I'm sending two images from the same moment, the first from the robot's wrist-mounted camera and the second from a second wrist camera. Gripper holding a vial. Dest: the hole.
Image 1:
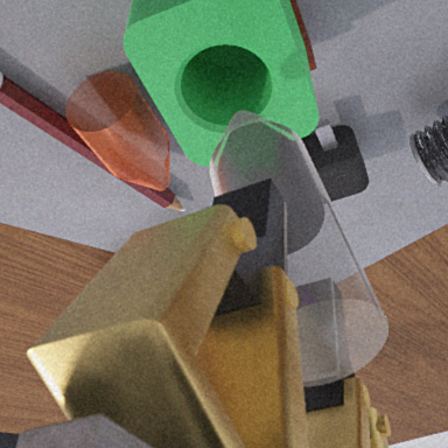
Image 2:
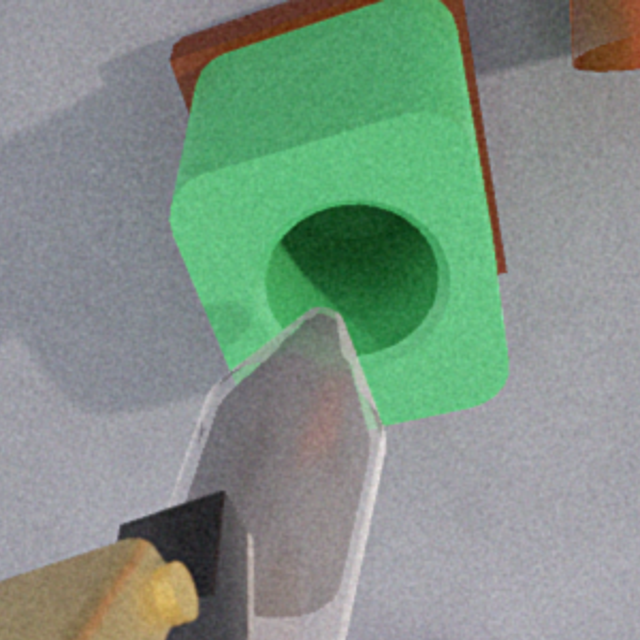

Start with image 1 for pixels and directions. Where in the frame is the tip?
(242, 120)

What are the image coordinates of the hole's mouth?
(226, 90)

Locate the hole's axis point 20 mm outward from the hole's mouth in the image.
(227, 132)

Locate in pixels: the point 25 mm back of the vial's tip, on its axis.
(261, 172)

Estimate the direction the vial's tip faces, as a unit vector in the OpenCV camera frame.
[-0.22, -0.68, 0.70]

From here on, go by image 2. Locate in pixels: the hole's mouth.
(350, 291)

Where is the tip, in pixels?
(323, 324)

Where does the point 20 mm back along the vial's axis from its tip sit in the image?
(295, 423)

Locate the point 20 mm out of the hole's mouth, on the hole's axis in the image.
(349, 375)

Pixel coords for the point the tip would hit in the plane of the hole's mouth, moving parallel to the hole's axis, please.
(325, 277)

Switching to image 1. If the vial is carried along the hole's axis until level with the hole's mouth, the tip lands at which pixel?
(241, 96)

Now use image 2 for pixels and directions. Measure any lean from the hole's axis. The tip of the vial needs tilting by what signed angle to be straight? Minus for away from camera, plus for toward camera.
-3.8°

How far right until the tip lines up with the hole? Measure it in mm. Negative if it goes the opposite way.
+3.9

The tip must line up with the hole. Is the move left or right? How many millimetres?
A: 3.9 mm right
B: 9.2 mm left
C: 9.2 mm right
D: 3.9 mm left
A

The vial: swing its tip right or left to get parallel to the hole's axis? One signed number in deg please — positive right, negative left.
-9.1

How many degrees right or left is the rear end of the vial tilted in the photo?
9.1° left.

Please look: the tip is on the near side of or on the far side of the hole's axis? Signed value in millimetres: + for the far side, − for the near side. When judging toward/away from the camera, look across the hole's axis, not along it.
-2.3

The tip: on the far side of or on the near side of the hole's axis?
near side
